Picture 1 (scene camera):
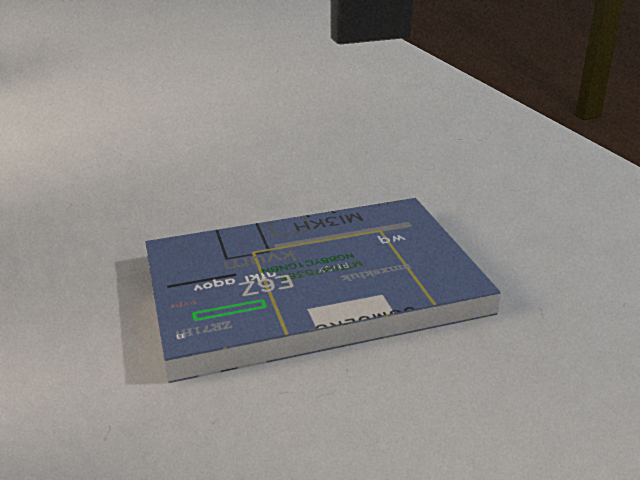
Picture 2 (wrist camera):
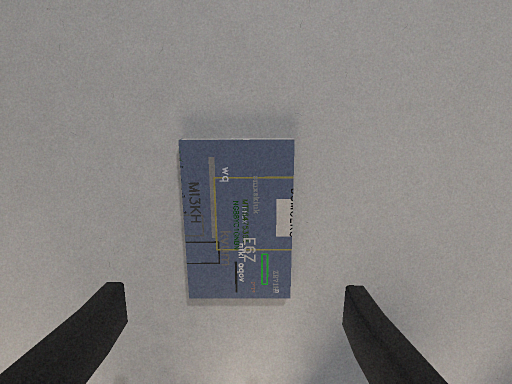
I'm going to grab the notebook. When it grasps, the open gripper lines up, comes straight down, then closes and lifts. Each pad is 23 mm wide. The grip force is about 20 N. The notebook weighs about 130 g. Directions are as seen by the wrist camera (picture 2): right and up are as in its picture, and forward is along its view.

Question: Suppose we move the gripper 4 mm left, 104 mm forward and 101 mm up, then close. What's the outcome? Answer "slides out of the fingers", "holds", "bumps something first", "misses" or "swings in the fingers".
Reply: holds

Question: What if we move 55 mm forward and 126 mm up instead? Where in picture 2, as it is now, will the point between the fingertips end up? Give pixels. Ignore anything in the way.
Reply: (240, 82)

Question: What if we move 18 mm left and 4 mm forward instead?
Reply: (198, 301)
